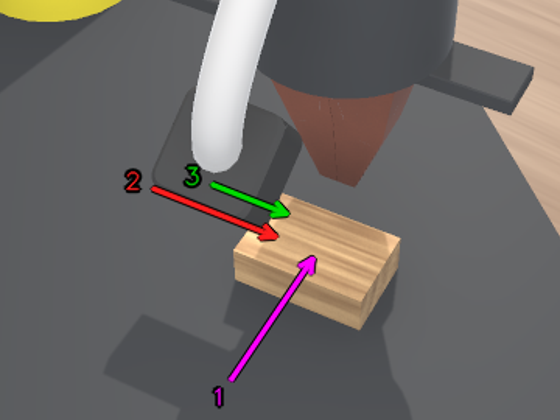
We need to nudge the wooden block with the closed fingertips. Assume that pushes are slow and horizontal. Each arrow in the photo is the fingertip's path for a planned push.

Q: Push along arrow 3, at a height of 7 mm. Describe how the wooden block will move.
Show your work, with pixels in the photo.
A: The push goes from (212, 184) to (286, 213).
In the photo, it goes mostly right.
The center of mass is at (317, 259).
The push's line passes above the center of mass.
Pushing right, above the center of mass, turns it clockwise.
Answer: It slides, and turns clockwise by about 10° (seen from above).
